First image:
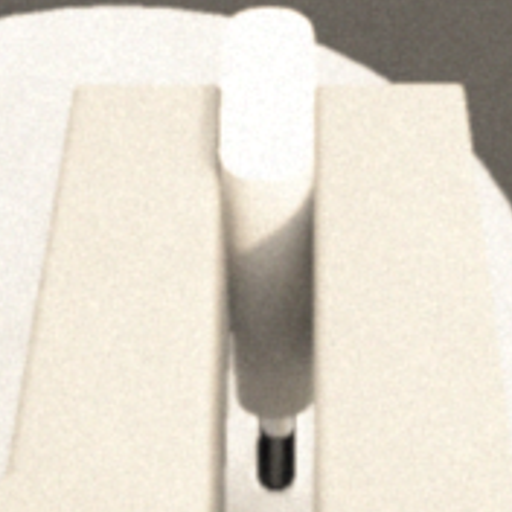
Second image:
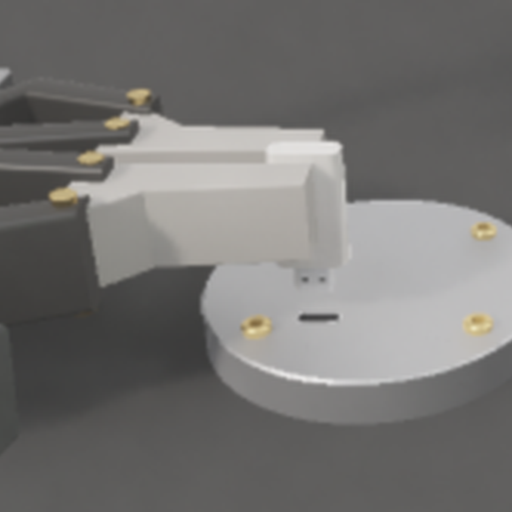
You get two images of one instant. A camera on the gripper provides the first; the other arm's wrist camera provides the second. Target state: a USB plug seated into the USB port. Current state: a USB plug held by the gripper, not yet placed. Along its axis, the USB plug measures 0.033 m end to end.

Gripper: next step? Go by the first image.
It's lined up and straight, so slide it straight in.
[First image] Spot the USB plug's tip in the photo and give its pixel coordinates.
(278, 393)
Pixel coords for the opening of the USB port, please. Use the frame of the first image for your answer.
(276, 444)
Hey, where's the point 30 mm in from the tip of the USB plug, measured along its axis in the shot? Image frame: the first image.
(268, 123)
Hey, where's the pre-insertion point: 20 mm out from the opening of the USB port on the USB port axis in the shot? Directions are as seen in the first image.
(270, 289)
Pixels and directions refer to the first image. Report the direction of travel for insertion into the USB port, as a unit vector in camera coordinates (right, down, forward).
[0.00, 0.52, 0.86]
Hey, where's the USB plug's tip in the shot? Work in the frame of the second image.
(315, 289)
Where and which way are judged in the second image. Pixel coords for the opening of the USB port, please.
(318, 317)
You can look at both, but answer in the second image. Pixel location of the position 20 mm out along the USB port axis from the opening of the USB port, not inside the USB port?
(311, 235)
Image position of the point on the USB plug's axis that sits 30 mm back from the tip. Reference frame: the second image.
(304, 161)
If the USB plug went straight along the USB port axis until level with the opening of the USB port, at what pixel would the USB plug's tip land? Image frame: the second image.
(318, 318)
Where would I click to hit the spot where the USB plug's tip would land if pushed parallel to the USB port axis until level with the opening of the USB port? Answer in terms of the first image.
(280, 444)
